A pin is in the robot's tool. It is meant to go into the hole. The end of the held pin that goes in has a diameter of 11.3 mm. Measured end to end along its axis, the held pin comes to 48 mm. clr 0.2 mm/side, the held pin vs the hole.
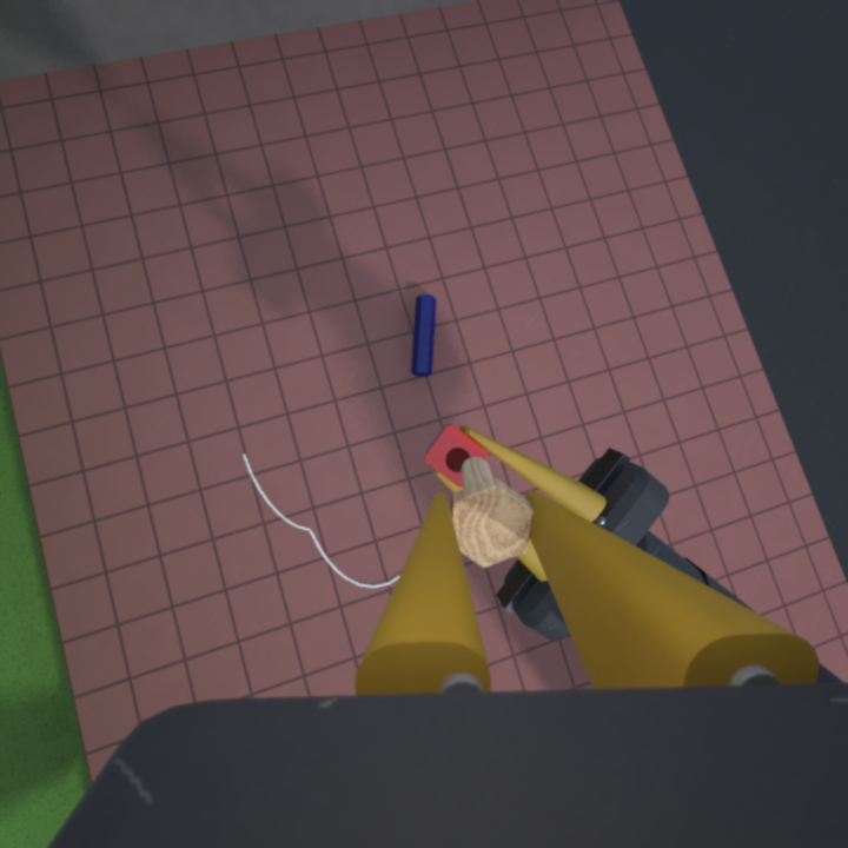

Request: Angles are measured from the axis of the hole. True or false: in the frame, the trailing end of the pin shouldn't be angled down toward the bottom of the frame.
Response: True
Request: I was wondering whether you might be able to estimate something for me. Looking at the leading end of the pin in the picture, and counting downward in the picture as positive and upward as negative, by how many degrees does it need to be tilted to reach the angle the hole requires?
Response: +13°
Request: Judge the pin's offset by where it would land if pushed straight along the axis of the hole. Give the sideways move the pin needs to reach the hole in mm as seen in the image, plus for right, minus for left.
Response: -5.8 mm
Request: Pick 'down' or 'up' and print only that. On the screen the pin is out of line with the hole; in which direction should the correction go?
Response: up
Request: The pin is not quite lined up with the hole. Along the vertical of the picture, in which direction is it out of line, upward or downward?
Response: Downward
